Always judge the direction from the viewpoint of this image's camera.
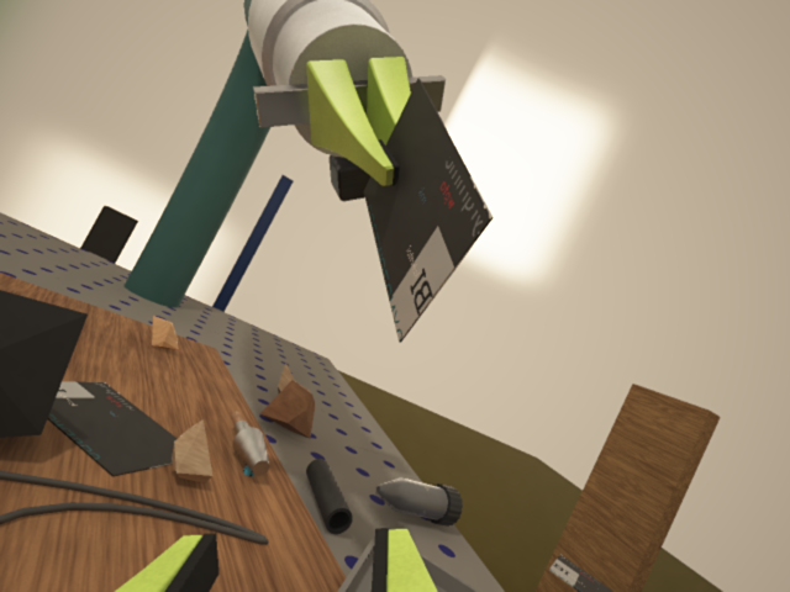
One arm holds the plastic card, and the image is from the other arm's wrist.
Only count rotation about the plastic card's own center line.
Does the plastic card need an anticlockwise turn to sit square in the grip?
yes
